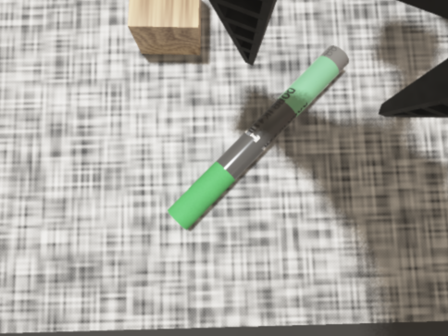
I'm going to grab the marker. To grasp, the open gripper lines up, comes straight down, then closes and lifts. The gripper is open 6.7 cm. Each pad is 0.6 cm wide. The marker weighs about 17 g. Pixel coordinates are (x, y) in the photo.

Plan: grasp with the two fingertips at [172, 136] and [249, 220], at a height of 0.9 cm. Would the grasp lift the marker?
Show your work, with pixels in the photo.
Way in: clear.
The fingers overlap it by 0.7 cm from their tips.
Width at the pads: 1.5 cm
Once gripped, the pads press on it about 5° from head-on.
Weight: about 17 g
Center of mass: [259, 135], 3.9 cm horizontally from the middle of where it's gripped
The pads can hold that.
Answer: Yes.
